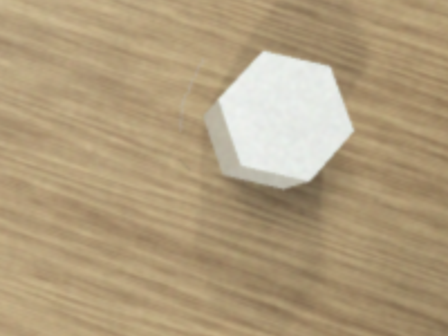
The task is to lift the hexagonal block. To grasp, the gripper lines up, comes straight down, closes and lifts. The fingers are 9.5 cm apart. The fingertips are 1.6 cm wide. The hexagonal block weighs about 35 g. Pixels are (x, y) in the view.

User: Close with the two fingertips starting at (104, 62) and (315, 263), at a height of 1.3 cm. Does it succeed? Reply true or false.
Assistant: false
